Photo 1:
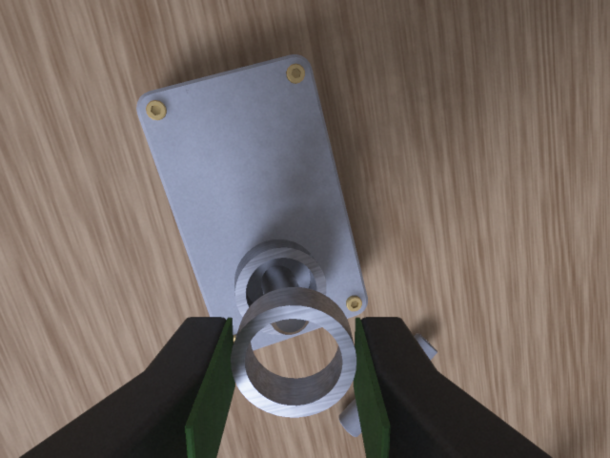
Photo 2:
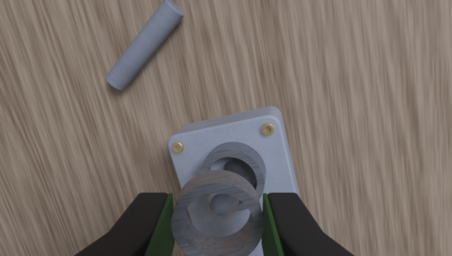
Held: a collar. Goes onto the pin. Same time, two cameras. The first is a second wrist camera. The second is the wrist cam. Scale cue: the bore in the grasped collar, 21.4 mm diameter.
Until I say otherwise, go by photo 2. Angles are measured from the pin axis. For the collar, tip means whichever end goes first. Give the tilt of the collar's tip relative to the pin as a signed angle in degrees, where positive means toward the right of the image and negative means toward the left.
-9°
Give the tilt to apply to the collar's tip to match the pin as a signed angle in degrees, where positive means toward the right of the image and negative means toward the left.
+9°
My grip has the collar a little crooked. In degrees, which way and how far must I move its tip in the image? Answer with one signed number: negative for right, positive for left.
-9°
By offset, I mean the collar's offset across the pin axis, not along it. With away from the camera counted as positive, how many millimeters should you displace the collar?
2 mm
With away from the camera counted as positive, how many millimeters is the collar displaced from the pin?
-2 mm
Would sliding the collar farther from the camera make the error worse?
No
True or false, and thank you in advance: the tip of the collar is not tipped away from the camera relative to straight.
False
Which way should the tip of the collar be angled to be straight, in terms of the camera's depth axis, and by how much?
Toward the camera, 5°
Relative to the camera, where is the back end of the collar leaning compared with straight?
Toward the camera
